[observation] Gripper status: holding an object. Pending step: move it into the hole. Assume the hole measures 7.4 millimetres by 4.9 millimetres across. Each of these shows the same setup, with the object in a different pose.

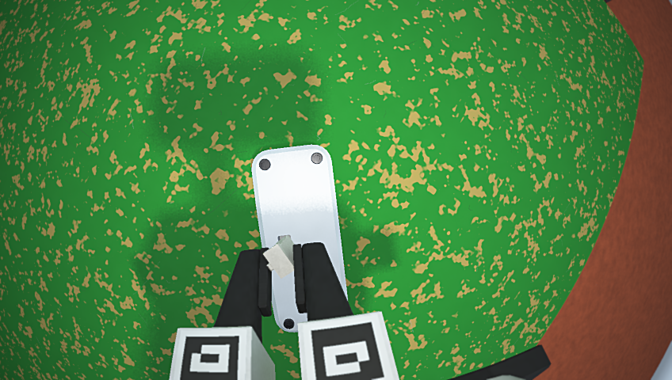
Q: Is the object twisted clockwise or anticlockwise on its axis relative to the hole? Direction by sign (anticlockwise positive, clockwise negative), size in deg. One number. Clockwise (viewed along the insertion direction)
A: +28
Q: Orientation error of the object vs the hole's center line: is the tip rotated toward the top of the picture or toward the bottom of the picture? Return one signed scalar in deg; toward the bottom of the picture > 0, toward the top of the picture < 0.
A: +1
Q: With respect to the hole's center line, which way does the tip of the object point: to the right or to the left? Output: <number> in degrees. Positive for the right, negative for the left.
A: +5
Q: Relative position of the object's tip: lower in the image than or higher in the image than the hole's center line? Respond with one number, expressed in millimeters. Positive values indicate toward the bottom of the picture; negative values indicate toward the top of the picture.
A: -2
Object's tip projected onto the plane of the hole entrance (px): (289, 240)
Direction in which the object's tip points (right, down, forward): [-0.01, -0.01, 1.00]

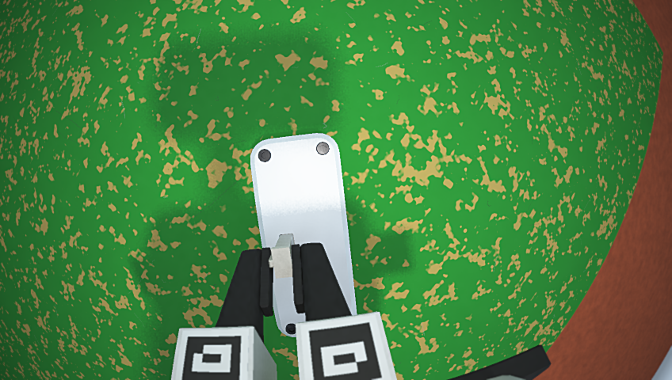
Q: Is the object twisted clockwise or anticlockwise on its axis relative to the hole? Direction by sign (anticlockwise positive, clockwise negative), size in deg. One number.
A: 0
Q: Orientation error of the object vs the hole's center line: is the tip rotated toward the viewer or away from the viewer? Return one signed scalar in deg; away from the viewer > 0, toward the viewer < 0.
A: 0
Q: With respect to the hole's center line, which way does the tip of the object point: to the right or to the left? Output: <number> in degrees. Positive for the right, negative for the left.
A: 0
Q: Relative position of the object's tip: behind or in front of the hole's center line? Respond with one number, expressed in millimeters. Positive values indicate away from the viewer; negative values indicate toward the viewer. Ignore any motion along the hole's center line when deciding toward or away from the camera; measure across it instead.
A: 0
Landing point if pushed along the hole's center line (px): (287, 244)
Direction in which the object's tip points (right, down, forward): [-0.07, -0.06, 1.00]

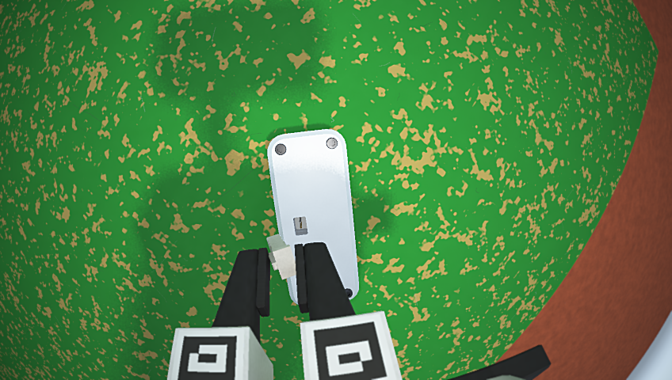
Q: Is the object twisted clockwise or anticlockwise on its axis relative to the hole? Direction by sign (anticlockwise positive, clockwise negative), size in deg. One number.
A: +8
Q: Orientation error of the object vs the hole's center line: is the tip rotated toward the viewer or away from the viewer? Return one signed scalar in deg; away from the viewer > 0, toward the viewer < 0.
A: +9
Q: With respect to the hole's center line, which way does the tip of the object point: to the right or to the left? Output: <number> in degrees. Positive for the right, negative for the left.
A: -12
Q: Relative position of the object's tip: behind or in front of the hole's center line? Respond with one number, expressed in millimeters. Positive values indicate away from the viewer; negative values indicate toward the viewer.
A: +3
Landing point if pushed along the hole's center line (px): (279, 229)
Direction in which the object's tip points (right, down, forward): [-0.31, -0.06, 0.95]

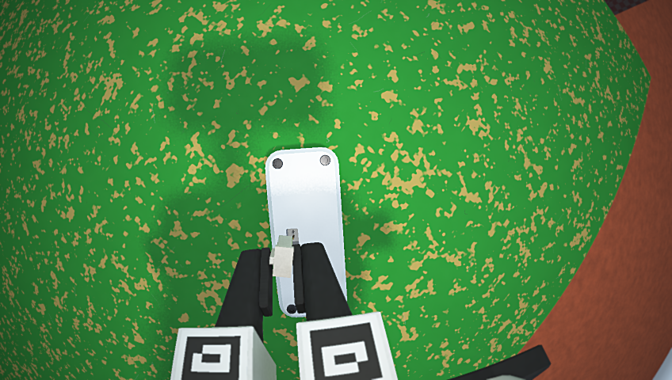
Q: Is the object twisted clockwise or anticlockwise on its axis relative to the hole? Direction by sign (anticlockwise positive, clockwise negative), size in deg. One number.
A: -11
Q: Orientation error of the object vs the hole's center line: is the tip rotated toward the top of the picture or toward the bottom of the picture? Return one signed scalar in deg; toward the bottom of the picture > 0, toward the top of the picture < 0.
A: +1
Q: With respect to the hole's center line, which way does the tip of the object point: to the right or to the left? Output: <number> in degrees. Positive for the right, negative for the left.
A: -3
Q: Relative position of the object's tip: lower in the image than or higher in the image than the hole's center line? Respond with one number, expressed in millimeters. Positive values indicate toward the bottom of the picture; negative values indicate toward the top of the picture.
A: -2
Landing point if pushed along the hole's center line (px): (288, 231)
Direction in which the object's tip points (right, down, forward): [-0.12, -0.03, 0.99]

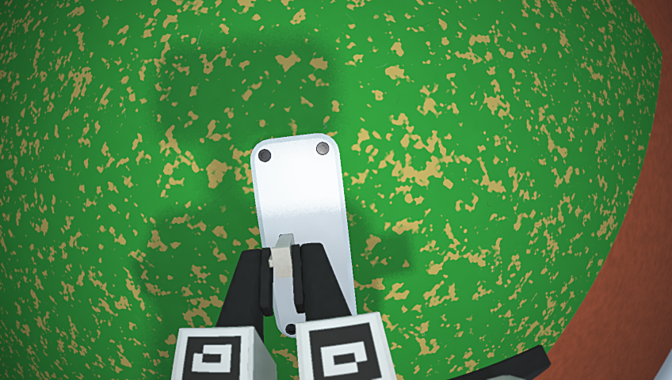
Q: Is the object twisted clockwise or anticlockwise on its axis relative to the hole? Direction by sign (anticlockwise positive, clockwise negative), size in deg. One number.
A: 0
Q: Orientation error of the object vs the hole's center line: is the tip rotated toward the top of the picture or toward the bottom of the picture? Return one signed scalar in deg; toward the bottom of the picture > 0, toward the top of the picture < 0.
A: 0
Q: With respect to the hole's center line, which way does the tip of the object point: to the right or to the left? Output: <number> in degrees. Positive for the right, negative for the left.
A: 0
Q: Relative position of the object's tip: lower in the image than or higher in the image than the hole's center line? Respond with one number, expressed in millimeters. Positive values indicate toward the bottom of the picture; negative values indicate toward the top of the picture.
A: 0
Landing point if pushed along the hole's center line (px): (287, 244)
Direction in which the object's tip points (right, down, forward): [-0.07, -0.06, 1.00]

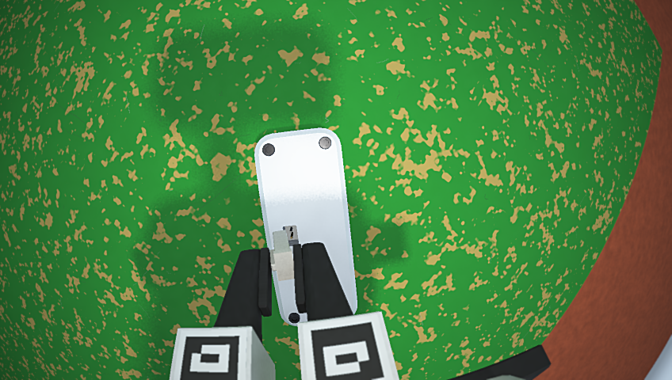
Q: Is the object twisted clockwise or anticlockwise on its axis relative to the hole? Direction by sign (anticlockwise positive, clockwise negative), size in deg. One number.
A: 0
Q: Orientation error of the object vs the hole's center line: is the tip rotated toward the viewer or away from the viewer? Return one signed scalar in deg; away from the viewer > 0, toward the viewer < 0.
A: -3
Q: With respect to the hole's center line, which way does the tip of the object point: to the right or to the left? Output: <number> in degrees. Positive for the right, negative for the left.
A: -9
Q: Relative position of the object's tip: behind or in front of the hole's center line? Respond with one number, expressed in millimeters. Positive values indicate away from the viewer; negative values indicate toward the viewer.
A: +1
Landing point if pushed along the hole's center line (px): (281, 237)
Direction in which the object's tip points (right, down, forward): [-0.21, -0.19, 0.96]

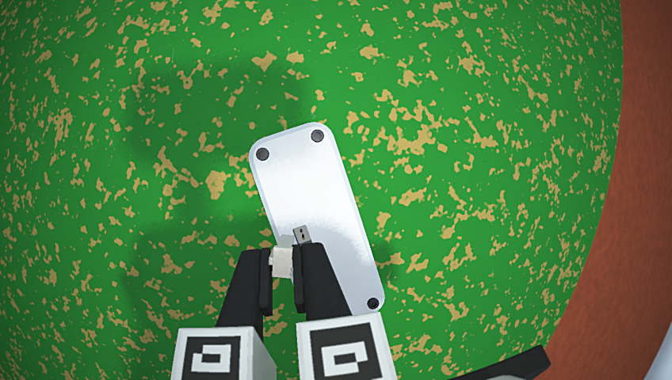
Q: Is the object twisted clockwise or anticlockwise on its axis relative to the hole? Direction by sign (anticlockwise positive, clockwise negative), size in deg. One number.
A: -24
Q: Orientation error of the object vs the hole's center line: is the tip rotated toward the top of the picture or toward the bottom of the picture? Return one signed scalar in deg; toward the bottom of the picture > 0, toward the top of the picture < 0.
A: -1
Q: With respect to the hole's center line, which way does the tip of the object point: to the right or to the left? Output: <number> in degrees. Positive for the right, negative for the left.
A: +3
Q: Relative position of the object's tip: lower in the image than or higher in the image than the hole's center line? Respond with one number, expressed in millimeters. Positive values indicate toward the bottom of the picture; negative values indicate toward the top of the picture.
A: +3
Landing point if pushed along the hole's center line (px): (287, 244)
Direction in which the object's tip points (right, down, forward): [-0.07, -0.06, 1.00]

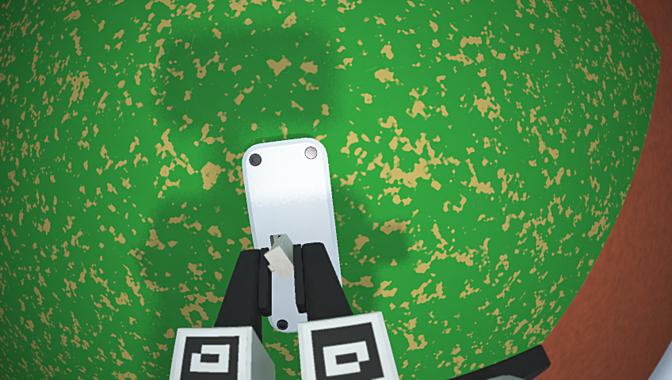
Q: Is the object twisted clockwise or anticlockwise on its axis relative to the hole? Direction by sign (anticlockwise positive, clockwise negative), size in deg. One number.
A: +26
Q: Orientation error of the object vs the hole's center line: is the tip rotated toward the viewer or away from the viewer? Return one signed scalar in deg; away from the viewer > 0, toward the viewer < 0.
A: +2
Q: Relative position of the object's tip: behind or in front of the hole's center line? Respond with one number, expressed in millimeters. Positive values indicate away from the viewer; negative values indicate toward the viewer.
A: -2
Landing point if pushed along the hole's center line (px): (287, 241)
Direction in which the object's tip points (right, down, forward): [-0.07, -0.06, 1.00]
